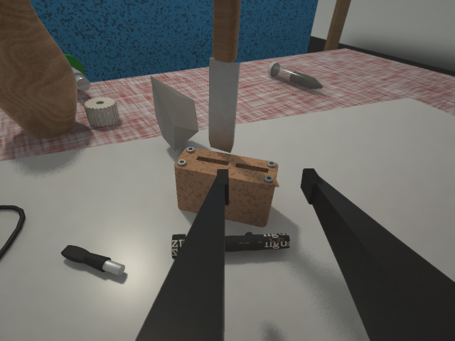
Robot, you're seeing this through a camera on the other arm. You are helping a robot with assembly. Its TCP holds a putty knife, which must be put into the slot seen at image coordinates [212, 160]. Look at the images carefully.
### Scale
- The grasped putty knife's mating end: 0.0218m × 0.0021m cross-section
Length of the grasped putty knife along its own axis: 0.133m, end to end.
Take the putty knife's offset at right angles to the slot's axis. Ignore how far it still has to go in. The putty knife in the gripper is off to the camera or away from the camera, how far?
Away from the camera, 16 mm.

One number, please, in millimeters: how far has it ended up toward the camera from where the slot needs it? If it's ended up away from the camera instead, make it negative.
-16 mm

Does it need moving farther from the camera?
No.

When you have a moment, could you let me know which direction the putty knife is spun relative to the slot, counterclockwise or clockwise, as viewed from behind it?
Clockwise

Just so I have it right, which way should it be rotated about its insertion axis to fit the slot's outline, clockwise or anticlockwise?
Anticlockwise

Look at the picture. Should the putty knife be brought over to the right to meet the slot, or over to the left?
left

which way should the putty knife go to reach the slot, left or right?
left
